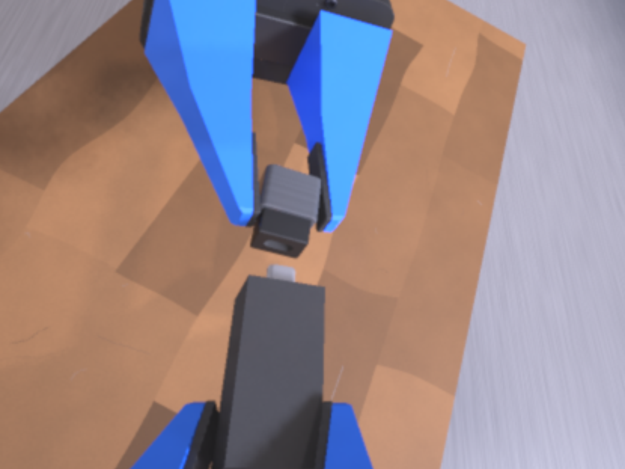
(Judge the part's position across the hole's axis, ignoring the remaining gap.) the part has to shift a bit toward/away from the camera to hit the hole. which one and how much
away, 10 mm
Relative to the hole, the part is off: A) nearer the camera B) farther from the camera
A
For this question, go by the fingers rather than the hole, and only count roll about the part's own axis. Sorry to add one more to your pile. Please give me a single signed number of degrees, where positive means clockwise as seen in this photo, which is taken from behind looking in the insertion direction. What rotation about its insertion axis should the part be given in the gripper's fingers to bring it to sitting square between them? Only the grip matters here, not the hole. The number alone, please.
-26
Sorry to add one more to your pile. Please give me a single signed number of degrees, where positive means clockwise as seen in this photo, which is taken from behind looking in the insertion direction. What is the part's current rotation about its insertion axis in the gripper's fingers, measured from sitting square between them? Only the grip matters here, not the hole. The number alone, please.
26
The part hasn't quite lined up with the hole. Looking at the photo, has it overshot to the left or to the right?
It has overshot to the right.
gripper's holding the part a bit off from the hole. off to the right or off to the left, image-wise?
to the right
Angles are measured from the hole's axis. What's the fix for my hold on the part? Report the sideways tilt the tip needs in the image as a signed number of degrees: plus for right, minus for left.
4°
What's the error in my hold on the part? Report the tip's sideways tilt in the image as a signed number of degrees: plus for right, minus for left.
-4°
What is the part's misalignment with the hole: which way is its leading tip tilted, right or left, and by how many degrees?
Left, 4 degrees
